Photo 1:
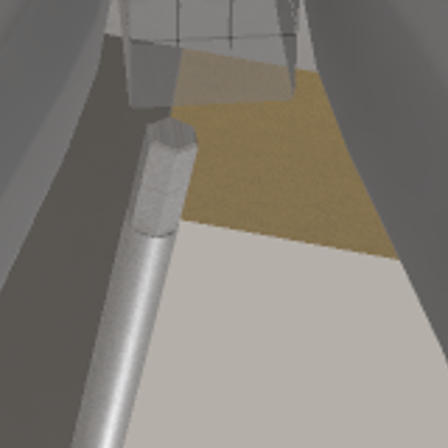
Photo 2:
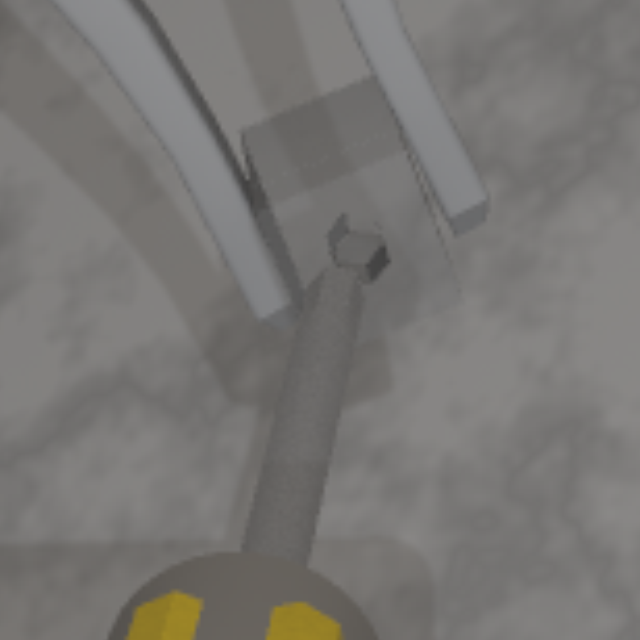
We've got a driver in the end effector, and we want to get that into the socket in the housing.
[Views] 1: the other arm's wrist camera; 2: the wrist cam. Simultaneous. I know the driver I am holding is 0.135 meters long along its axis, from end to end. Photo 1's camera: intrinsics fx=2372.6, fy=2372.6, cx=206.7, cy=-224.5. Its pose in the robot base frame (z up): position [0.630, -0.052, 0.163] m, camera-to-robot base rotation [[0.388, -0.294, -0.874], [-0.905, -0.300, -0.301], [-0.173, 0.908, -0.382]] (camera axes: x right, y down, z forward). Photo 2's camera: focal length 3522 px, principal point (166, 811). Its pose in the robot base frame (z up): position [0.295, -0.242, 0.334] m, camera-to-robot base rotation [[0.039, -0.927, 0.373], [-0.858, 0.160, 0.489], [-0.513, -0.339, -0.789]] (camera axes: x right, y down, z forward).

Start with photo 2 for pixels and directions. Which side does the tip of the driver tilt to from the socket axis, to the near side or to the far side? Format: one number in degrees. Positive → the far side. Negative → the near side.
-1
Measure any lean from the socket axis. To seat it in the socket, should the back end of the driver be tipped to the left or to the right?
right
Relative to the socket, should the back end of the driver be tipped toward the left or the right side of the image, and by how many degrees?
Toward the right side, 10 degrees
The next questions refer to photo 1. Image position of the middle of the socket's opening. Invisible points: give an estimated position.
(203, 48)
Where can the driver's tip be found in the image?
(173, 133)
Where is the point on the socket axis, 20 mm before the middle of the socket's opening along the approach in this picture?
(199, 221)
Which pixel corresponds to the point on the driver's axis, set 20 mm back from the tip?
(133, 299)
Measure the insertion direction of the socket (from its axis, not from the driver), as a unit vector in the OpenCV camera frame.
[0.02, -0.83, -0.55]
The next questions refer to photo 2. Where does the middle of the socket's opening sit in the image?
(360, 257)
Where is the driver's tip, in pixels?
(336, 291)
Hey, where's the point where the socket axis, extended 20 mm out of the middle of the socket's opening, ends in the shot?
(381, 331)
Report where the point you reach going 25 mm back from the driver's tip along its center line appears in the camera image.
(308, 410)
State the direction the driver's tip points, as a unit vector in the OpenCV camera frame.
[0.13, -0.49, 0.87]
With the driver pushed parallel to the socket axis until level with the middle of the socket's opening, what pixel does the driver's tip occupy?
(329, 260)
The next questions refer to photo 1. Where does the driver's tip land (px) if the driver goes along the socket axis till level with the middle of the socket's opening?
(174, 55)
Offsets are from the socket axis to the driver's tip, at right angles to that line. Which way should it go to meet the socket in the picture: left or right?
Right
